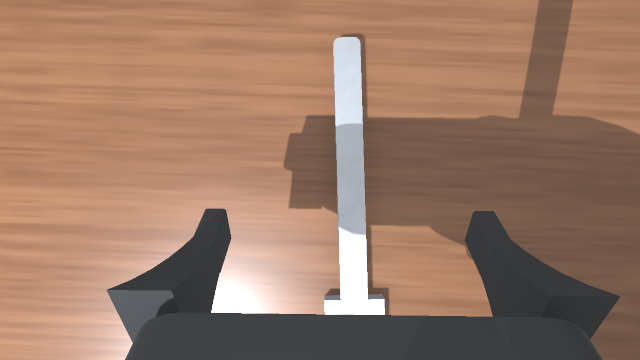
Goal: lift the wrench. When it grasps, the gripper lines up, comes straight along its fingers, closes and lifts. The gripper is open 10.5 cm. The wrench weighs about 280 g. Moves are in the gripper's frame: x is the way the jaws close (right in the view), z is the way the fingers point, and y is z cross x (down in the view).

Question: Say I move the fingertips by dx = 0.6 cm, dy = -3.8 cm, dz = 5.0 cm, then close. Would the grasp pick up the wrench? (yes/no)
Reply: no
